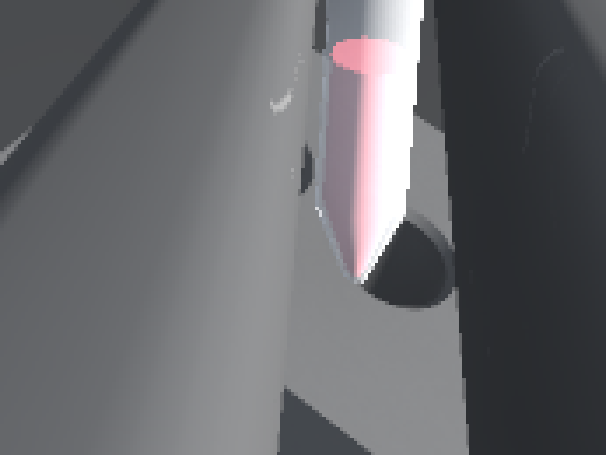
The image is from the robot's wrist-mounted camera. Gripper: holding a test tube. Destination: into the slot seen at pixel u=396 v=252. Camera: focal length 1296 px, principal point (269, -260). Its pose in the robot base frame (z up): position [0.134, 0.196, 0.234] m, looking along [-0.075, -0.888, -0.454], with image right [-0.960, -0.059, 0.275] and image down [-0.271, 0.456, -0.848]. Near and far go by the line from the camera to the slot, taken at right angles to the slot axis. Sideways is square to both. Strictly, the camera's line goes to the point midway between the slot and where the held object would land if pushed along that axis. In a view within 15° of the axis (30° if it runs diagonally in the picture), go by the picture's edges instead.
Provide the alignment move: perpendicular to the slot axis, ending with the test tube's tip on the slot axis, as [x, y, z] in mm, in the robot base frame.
[-4.8, -4.9, 0.0]

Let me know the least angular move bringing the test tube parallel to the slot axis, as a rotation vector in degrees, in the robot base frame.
[-14, -14, 0]

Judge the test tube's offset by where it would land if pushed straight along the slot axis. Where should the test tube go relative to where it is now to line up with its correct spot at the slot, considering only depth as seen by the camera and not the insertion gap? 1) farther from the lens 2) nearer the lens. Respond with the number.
1

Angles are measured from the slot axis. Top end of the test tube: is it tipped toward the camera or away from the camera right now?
away

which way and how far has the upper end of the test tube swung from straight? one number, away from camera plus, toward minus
+9°

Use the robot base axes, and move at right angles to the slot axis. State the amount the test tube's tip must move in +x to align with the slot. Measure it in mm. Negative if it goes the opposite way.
-4.8

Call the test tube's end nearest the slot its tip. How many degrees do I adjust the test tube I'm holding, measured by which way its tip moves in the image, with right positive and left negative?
-18°

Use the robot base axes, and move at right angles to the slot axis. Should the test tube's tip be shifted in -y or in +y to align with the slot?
-y
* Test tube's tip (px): (354, 275)
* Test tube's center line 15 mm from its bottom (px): (364, 145)
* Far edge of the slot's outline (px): (412, 216)
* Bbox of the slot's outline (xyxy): [342, 207, 449, 300]
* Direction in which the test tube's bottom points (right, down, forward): [-0.05, 0.97, 0.23]
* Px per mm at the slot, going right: 9.7

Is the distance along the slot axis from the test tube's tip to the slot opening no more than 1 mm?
Yes
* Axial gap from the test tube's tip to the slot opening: 0.5 mm
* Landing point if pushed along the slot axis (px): (353, 279)
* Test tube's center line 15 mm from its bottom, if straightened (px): (401, 174)
